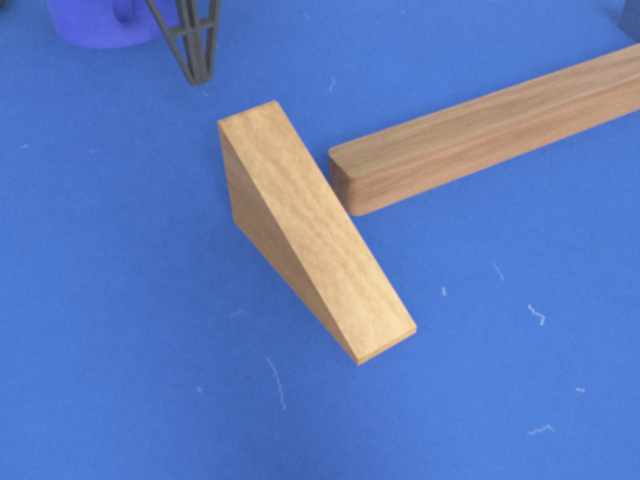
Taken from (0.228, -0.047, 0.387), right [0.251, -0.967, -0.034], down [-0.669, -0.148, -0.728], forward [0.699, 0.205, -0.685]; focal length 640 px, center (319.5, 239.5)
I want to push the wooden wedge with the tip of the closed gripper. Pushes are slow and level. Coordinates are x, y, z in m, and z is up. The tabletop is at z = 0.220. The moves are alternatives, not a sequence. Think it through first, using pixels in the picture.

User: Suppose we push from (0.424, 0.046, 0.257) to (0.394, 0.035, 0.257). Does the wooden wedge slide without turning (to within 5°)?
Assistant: Center of mass: (295, 220)
Path: (225, 109) to (224, 158)
Looking along the push, its line passes 0.023 m right of the center of mass.
Pushing on the right turns it counterclockwise.
Answer: No

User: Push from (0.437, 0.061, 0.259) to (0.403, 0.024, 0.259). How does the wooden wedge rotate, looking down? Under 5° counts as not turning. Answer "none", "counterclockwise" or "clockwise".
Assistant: Center of mass: (295, 220)
Path: (200, 81) to (259, 140)
Looking along the push, its line passes 0.002 m right of the center of mass.
That leaves almost no lever to turn it.
Answer: none

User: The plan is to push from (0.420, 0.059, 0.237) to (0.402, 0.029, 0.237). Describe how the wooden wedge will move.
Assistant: Center of mass: (295, 220)
Path: (197, 153) to (254, 190)
The line of the push goes through the center of mass.
That leaves almost no lever to turn it.
Answer: It slides along with almost no turn.

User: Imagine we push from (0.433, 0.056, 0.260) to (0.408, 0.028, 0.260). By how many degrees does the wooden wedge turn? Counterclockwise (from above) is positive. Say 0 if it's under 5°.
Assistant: Center of mass: (295, 220)
Path: (207, 88) to (253, 131)
The line of the push goes through the center of mass.
That leaves almost no lever to turn it.
Answer: 0

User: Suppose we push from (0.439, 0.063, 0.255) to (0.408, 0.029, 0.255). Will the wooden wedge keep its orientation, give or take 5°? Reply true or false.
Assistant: Center of mass: (295, 220)
Path: (199, 88) to (254, 141)
The line of the push goes through the center of mass.
That leaves almost no lever to turn it.
Answer: true
